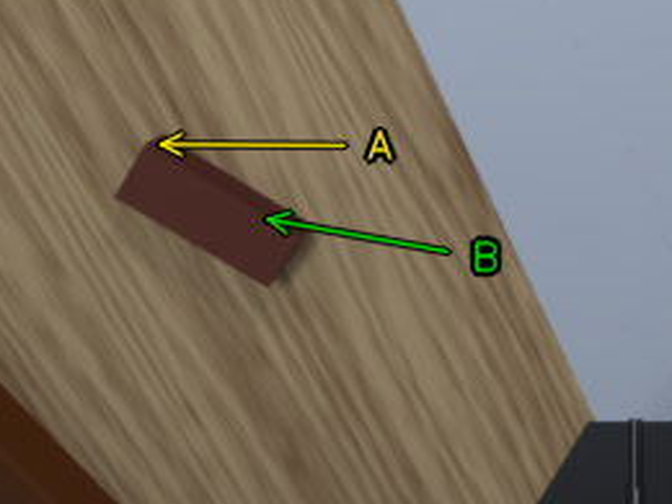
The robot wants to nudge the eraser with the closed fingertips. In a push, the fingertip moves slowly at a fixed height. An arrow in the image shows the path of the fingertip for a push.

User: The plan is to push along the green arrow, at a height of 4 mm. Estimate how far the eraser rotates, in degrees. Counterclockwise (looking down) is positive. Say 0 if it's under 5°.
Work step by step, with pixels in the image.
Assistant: The push goes from (448, 251) to (268, 219).
In the image, it goes mostly left.
The center of mass is at (215, 211).
The push's line passes through the center of mass.
Pushing left, through the center of mass, slides it with almost no turn.
Answer: 0
